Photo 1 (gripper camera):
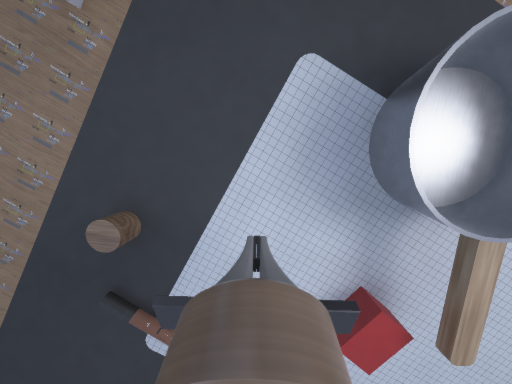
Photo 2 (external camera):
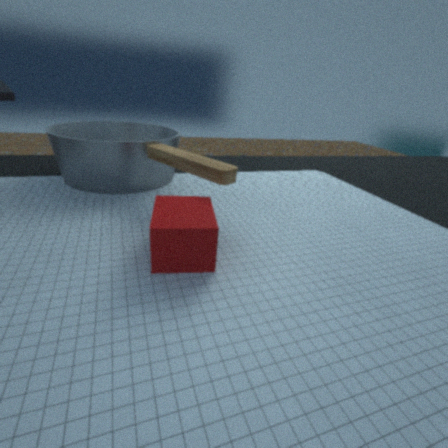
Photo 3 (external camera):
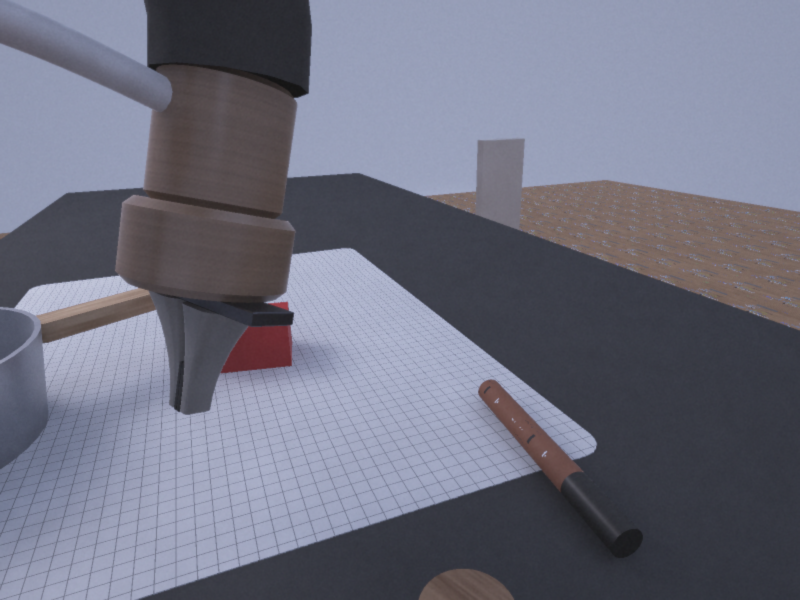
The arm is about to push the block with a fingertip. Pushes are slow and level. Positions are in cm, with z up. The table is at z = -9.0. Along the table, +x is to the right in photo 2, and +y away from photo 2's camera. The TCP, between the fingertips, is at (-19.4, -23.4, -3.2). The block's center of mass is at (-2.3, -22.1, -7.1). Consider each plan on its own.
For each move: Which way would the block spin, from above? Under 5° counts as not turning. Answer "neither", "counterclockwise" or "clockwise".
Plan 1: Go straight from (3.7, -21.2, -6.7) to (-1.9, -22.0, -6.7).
neither
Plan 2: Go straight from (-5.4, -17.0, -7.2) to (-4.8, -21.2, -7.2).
counterclockwise
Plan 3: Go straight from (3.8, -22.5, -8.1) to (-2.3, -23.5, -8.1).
clockwise
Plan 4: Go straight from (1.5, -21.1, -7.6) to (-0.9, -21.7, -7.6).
neither
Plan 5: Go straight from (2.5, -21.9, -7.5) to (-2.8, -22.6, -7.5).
clockwise
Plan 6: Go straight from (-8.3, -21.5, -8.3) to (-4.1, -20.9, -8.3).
clockwise
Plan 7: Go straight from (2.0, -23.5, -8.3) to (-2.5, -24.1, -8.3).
clockwise
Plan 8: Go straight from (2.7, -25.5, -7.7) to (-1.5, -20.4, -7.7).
counterclockwise
